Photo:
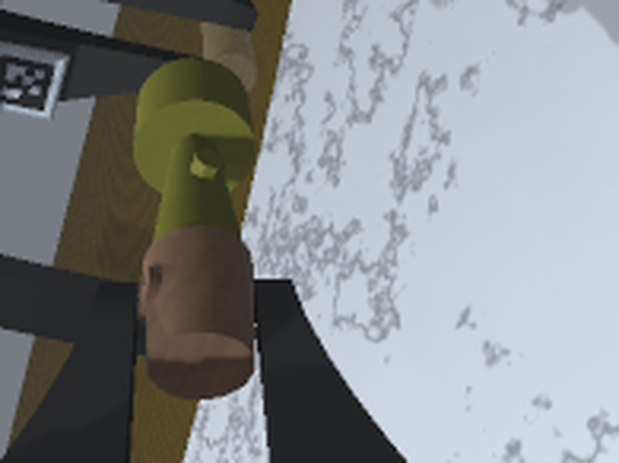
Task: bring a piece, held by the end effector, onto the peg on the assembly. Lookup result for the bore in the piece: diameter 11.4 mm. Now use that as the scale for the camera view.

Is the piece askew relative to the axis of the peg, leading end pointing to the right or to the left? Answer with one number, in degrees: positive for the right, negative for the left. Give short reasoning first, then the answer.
Leading end at (193, 106)
50 mm back along its center line: (198, 280)
If it were straight, that would be at (198, 275)
The difference has a component of 0.0 px to the left
At about 7.03 px/mm, that's 0.0 / 7.03 = 0.0 mm
Its rear end leans asin(0.0 / 50) = 0° that way
So: 0

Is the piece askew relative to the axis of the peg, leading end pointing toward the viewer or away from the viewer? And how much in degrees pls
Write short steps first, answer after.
Leading end at (193, 106)
50 mm back along its center line: (198, 280)
If it were straight, that would be at (198, 275)
The difference has a component of 5.7 px away from the viewer
At about 5.1 px/mm, that's 5.7 / 5.1 = 1.1 mm
Its rear end leans asin(1.1 / 50) = 1° that way, so its leading end points toward the viewer
So: toward, 1 degree
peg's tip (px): (231, 78)
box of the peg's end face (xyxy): [208, 58, 254, 98]
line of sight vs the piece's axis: 31 degrees
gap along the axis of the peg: 10.6 mm
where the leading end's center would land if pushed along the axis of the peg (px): (192, 81)
